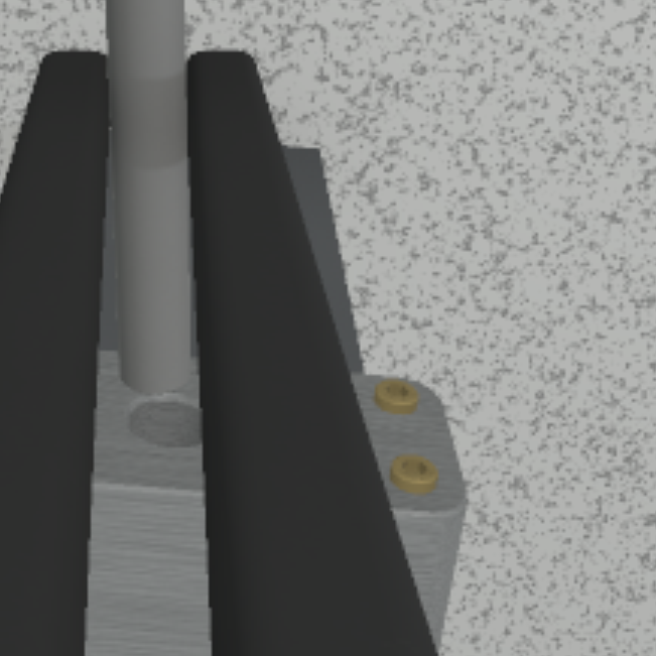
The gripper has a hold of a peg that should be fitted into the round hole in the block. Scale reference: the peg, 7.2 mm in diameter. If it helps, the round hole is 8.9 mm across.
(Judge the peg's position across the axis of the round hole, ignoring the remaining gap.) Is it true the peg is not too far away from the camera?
Yes
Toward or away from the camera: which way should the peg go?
Away from the camera
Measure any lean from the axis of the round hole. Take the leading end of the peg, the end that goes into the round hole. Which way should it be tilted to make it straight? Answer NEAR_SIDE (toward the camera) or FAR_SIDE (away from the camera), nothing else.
NEAR_SIDE
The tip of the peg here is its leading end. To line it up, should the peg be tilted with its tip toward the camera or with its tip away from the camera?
Tilt it 4° with its tip toward the camera.
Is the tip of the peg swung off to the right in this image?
Yes.
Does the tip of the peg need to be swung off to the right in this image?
No.
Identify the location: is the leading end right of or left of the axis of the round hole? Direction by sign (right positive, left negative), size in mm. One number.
-2.1
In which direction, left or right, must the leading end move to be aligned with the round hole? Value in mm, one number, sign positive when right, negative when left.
2.1
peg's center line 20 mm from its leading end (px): (150, 200)
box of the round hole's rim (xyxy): [129, 395, 212, 444]
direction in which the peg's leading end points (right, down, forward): [0.02, 0.92, 0.39]
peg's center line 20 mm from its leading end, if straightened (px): (175, 195)
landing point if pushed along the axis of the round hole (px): (146, 449)
